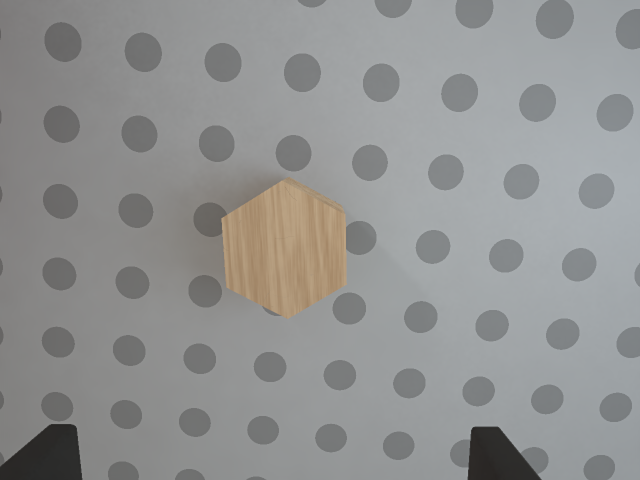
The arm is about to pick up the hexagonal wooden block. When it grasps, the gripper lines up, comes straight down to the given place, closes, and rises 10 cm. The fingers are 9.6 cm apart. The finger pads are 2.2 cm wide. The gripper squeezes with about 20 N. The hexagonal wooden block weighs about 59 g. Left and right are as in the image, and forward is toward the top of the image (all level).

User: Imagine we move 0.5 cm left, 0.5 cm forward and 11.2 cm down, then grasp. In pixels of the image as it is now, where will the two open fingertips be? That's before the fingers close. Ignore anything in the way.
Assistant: (192, 301) and (386, 302)

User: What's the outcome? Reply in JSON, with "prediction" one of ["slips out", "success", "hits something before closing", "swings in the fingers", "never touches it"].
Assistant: {"prediction": "slips out"}
